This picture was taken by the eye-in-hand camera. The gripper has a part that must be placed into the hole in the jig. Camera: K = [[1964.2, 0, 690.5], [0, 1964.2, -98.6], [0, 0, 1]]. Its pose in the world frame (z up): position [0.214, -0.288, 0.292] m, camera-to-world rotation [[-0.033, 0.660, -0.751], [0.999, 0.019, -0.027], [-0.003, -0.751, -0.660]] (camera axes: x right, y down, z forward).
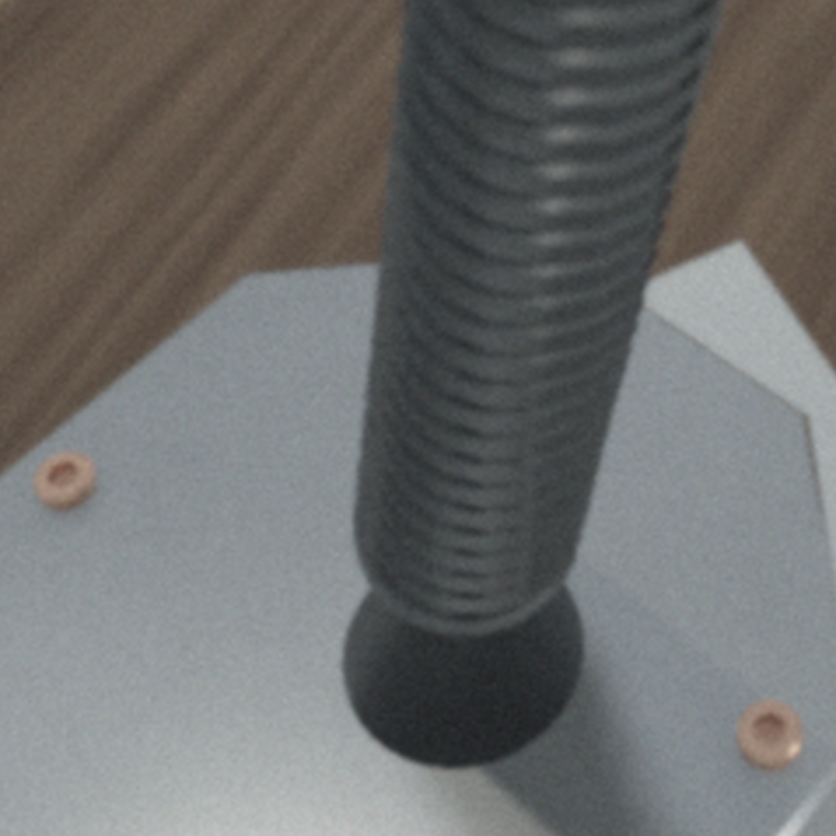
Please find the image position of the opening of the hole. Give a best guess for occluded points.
[463, 649]
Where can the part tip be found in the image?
[465, 531]
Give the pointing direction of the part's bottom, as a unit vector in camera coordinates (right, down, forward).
[-0.17, 0.70, 0.69]
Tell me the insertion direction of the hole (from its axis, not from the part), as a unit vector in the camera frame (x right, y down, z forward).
[0.00, 0.75, 0.66]
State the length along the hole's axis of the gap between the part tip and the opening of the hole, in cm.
1.1
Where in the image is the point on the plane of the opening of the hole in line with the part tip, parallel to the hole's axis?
[475, 598]
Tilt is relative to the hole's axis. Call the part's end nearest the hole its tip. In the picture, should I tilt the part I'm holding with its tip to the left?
No
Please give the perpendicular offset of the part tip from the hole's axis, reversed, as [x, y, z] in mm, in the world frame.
[4.9, -0.4, 0.0]
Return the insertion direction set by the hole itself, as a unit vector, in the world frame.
[0.00, 0.00, -1.00]
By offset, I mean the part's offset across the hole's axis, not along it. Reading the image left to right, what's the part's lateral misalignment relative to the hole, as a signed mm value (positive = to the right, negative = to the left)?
+2 mm
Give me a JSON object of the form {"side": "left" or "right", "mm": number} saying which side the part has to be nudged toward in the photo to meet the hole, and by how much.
{"side": "left", "mm": 2}
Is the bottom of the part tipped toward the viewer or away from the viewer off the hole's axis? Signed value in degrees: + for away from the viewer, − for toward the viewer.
5.4
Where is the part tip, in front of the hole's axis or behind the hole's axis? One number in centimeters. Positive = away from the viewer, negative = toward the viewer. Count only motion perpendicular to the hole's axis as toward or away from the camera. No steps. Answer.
0.5
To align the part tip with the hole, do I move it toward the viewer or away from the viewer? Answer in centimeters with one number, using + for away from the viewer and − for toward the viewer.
-0.5
